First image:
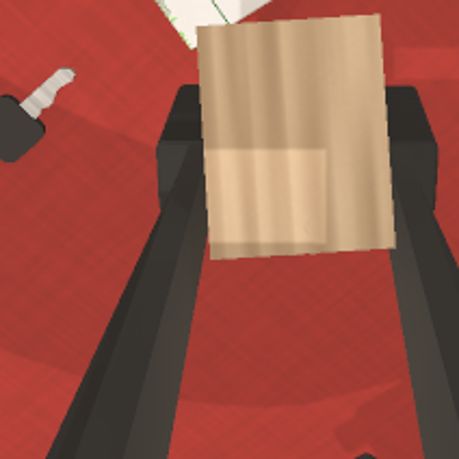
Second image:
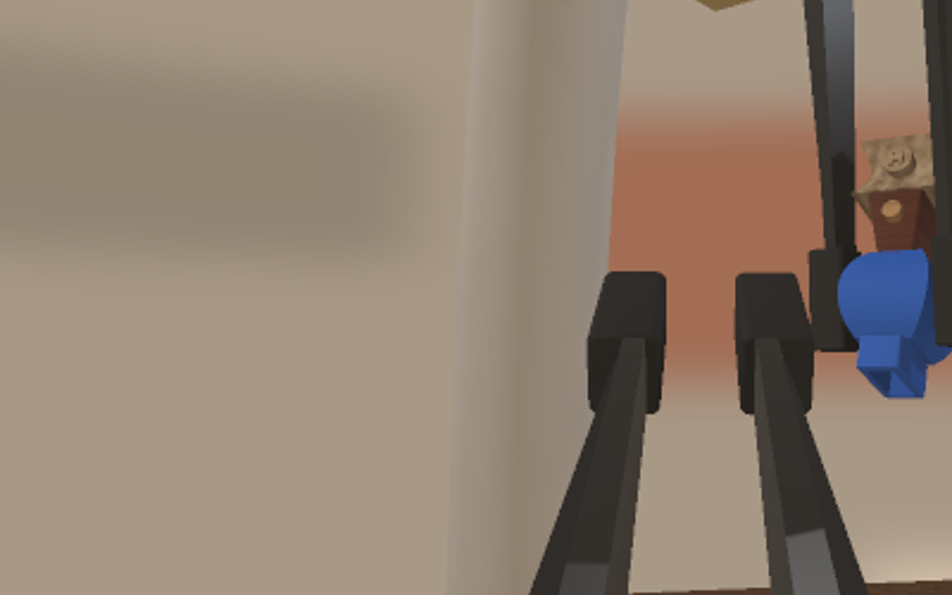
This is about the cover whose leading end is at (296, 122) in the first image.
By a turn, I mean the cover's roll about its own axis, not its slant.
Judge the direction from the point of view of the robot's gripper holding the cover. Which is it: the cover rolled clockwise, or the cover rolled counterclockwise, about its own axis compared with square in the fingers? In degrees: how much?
counterclockwise, 4.0°

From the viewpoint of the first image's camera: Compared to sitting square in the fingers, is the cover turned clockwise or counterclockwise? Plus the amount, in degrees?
counterclockwise, 4.0°

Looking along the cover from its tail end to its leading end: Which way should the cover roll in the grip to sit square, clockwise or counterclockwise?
clockwise
